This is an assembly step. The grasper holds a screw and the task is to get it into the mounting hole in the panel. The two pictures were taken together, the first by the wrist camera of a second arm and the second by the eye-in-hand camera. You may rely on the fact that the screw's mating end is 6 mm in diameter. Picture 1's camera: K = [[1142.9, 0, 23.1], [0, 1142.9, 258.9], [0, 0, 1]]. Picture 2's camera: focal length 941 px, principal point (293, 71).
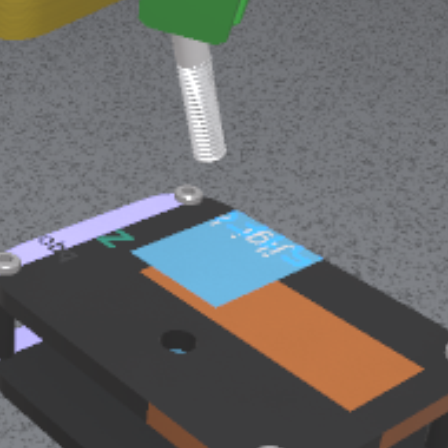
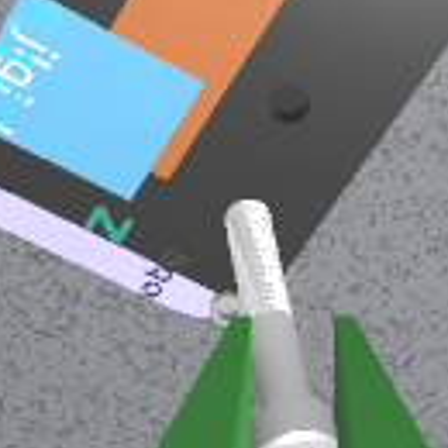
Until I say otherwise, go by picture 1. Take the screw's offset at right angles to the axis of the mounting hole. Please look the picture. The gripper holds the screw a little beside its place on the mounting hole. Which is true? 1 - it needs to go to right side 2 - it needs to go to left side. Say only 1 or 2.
2
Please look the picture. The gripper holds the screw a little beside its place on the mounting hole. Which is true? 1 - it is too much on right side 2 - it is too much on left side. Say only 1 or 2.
1
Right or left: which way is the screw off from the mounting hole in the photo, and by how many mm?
Right, 1 mm
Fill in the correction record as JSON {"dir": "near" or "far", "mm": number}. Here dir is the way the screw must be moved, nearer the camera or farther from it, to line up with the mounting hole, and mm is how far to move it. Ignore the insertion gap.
{"dir": "near", "mm": 7}
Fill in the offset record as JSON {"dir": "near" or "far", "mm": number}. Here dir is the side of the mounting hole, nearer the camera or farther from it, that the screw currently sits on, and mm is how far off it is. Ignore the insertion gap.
{"dir": "far", "mm": 7}
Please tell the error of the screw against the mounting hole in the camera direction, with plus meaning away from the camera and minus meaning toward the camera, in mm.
+7 mm
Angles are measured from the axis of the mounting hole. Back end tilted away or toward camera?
toward
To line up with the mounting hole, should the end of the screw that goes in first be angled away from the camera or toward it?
toward
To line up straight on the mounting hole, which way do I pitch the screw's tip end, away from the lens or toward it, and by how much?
Toward the lens, 4.9°
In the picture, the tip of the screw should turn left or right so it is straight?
left
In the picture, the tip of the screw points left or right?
right
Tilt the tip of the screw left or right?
Left
